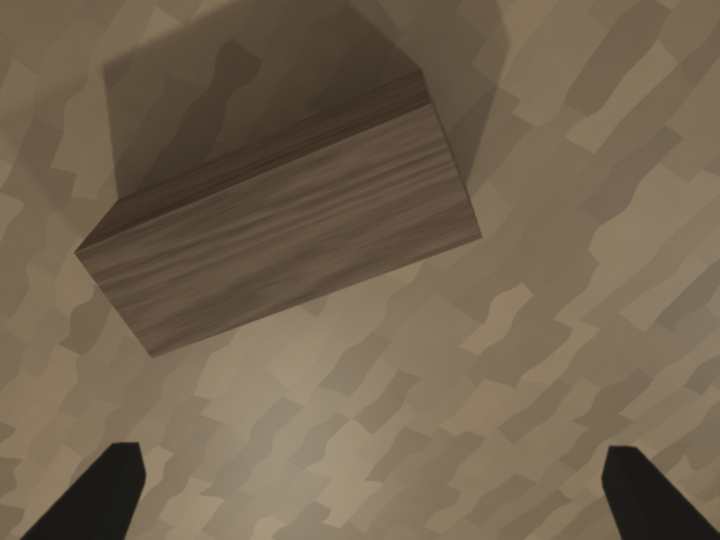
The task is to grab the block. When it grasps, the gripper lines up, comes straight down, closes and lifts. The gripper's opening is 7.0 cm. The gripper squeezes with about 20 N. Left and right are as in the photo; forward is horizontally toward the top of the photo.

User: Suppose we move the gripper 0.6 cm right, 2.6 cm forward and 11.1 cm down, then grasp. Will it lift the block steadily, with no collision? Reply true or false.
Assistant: false

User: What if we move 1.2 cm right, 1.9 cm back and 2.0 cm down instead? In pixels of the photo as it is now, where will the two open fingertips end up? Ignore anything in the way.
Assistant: (252, 451) and (616, 453)

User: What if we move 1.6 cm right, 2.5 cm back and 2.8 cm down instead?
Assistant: (280, 444) and (619, 447)

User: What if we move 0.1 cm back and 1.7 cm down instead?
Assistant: (175, 388) and (575, 391)

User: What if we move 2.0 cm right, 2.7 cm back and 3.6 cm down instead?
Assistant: (305, 426) and (625, 428)

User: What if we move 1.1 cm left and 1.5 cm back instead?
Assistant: (92, 523) and (520, 527)

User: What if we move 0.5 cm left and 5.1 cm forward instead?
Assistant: (23, 137) and (643, 135)
